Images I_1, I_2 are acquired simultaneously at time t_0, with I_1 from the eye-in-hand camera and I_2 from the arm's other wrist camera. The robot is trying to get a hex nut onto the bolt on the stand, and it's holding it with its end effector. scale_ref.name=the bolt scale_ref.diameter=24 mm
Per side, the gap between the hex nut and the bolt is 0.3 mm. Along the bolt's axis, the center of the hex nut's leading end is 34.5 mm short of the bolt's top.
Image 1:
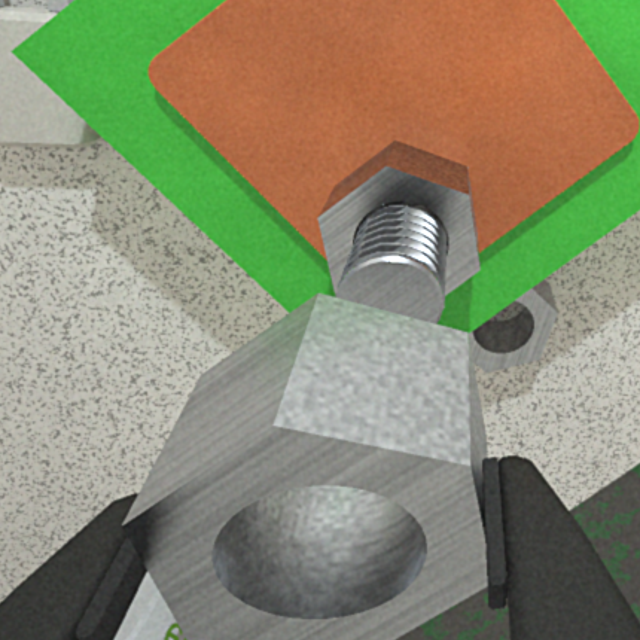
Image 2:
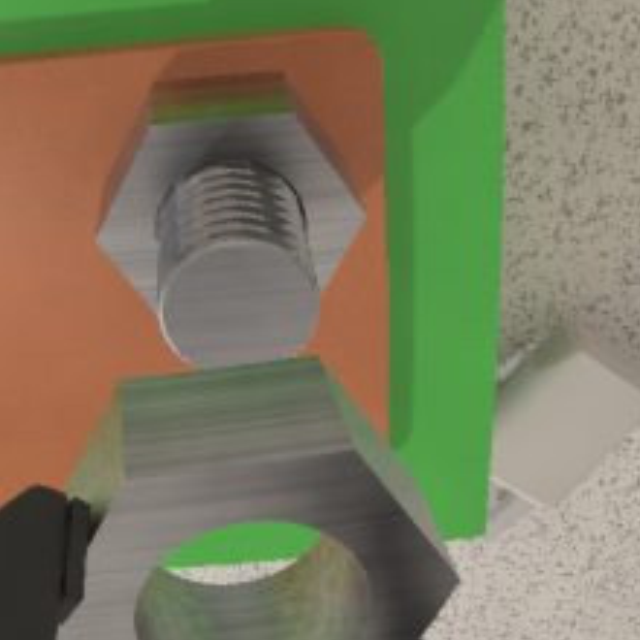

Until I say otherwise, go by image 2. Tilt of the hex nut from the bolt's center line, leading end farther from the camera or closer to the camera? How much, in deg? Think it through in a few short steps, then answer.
Leading end at [231, 505]
20 mm back along its center line: [253, 612]
If it were straight, that would be at [239, 626]
The difference has a component of 11.7 px closer to the camera
At about 6.33 px/mm, that's 11.7 / 6.33 = 1.8 mm
Its rear end leans asin(1.8 / 20) = 5° that way, so its leading end points farther from the camera
So: 5° farther

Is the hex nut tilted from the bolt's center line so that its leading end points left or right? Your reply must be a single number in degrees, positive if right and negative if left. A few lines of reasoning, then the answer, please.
Leading end at [231, 505]
20 mm back along its center line: [253, 612]
If it were straight, that would be at [239, 626]
The difference has a component of 14.7 px right
At about 9.64 px/mm, that's 14.7 / 9.64 = 1.5 mm
Its rear end leans asin(1.5 / 20) = 4° that way, so its leading end points left
So: -4

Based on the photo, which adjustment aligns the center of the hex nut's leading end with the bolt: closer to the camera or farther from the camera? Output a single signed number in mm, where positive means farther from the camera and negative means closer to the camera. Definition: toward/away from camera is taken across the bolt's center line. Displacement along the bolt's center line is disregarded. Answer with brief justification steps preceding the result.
Image 2: leading end at [231, 505], bolt at [239, 312]
Image 1: leading end at [353, 406], bolt at [389, 306]
Let g be the gap along the axis, d the offset away from image 2's camera, and s the offset to the right in image 2
s ≈ -3.0 mm
In image 2 it looks 23.0 mm out along the axis: 0.52 g + 0.85 d + 0.02 s = 23.0
In image 1 it looks 14.8 mm out along the axis: 0.57 g - 0.53 d + 0.62 s = 14.8
Solving: g = 34.7 mm, d = 5.9 mm
So: -5.9

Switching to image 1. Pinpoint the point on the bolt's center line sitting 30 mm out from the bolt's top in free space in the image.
[367, 417]

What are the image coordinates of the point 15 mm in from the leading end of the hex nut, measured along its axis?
[332, 509]

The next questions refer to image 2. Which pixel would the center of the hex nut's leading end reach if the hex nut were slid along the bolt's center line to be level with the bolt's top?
[221, 349]

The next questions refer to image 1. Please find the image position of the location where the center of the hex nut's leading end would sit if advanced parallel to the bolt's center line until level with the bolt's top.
[382, 279]
